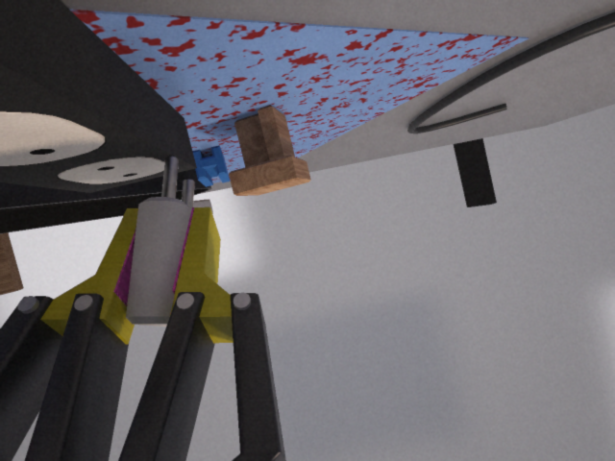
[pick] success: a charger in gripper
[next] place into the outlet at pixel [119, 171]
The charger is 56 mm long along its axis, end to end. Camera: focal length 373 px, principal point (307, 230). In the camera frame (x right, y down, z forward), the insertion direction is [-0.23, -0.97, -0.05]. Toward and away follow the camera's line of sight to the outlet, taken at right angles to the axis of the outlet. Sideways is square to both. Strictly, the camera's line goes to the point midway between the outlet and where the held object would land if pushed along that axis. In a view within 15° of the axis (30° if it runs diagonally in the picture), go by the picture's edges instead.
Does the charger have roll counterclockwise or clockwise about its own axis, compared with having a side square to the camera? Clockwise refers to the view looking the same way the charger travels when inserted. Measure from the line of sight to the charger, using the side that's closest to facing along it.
Counterclockwise
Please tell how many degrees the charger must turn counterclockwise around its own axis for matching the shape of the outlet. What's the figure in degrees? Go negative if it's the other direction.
-1
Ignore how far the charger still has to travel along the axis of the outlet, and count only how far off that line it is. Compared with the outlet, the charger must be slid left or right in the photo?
Left
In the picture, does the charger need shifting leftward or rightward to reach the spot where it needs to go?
It needs shifting leftward.
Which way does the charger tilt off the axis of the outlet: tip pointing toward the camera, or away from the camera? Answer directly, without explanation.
Away
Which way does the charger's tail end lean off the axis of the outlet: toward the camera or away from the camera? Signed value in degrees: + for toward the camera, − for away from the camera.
14
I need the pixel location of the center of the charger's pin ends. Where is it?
(181, 170)
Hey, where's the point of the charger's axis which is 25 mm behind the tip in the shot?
(175, 235)
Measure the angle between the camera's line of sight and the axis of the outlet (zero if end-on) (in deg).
79
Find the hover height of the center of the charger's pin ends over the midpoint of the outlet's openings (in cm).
0.38
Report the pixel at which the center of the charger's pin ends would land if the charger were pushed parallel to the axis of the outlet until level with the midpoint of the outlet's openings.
(178, 160)
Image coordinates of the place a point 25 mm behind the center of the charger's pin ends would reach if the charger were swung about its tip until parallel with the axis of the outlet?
(197, 235)
